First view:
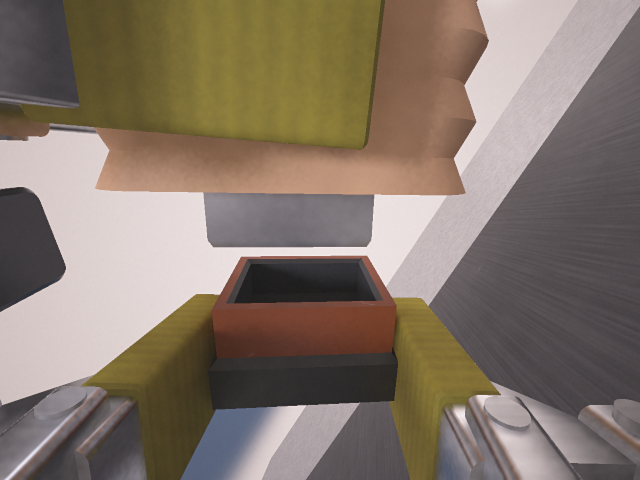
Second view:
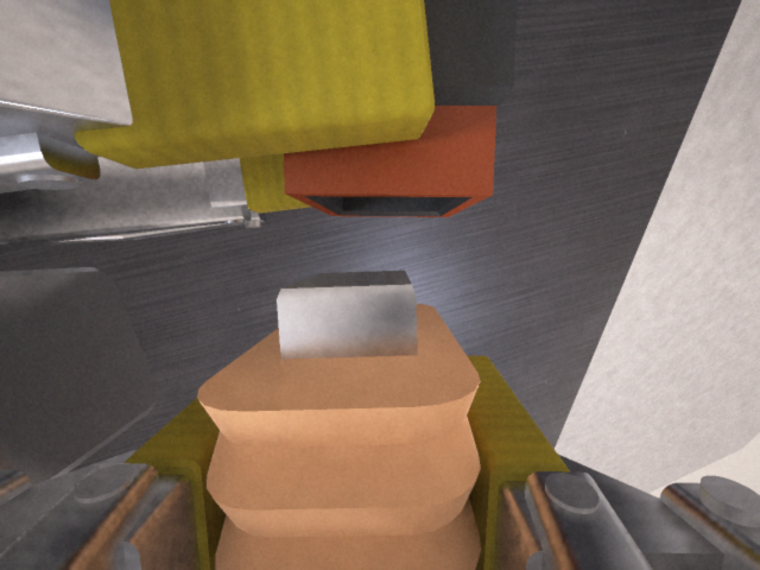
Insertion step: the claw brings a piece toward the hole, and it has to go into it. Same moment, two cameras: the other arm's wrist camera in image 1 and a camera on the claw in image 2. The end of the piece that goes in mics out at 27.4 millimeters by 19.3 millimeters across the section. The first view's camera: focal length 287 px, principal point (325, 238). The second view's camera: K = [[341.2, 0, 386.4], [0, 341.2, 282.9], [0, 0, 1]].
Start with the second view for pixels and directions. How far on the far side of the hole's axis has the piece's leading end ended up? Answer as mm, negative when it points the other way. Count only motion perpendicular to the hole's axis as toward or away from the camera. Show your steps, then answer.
The second view: leading end at (356, 277), hole at (389, 208)
The first view: leading end at (293, 233), hole at (305, 276)
Let g be the gap along the axis, d the offset away from the second view's camera, and s the offset to the right in the second view
s ≈ -5.9 mm
In the second view it looks 12.0 mm out along the axis: 0.99 g + 0.1 d = 12.0
In the first view it looks -2.5 mm across the axis (right is positive): 1.0 d + 0.05 s = -2.5
Solving: g = 12.3 mm, d = -2.2 mm
So: -2.2

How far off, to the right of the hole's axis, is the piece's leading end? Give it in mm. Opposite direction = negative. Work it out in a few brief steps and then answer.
Leading end at (356, 277), hole at (389, 208)
Gap along the axis ≈ 12.3 mm
Pushed straight in, it lands at (356, 206)
Its miss has a component of 33.4 px left
Scale that way ≈ 5.64 px/mm
Offset = 33.4 / 5.64 = 5.9 mm
So: -5.9
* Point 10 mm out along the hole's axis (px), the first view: (305, 236)
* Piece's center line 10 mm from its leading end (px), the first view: (292, 183)
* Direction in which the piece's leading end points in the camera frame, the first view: [-0.02, 0.96, 0.26]
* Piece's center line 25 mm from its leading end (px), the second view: (362, 411)
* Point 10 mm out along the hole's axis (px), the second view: (388, 264)
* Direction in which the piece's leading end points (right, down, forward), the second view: [-0.04, -0.99, -0.11]
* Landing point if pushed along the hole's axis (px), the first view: (293, 288)
